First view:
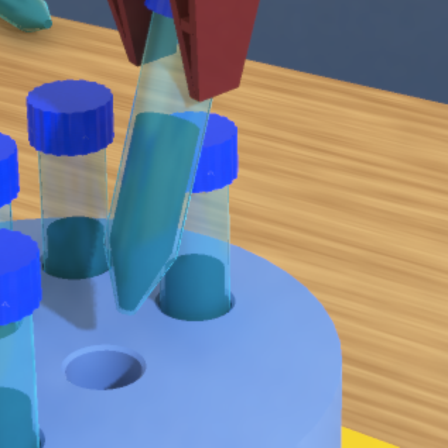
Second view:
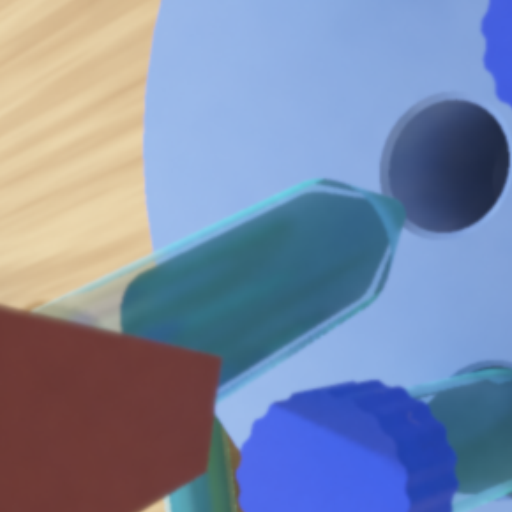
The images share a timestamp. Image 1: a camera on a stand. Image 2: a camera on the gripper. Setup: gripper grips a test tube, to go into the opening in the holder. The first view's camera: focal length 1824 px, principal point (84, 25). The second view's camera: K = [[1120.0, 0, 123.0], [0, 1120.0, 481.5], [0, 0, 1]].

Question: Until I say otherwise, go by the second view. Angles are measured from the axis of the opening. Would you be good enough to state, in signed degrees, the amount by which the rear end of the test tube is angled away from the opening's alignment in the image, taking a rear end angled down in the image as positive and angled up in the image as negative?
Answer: +16°

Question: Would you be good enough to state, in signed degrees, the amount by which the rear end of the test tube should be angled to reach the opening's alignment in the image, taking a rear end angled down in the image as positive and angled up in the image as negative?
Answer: -16°

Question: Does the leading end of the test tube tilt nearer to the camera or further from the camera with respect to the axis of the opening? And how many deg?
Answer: 0°
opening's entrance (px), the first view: (103, 366)
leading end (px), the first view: (126, 311)
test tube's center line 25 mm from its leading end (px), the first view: (151, 195)
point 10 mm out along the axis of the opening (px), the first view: (101, 323)
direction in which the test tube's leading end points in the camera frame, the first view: [-0.20, 0.96, 0.21]
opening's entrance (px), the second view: (444, 167)
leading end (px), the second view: (391, 213)
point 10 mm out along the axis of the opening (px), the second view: (405, 163)
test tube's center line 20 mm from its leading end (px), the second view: (295, 267)
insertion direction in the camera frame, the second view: [0.66, -0.17, 0.74]
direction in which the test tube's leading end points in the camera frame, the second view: [0.65, -0.43, 0.63]
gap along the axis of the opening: 11 mm
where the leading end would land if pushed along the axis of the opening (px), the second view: (434, 214)
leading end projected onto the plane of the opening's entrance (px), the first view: (127, 359)

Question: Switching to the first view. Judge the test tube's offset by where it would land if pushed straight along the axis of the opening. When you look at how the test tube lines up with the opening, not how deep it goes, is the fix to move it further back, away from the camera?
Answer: No

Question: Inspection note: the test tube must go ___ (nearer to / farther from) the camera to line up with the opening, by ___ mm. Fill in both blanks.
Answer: Nearer to, 3 mm
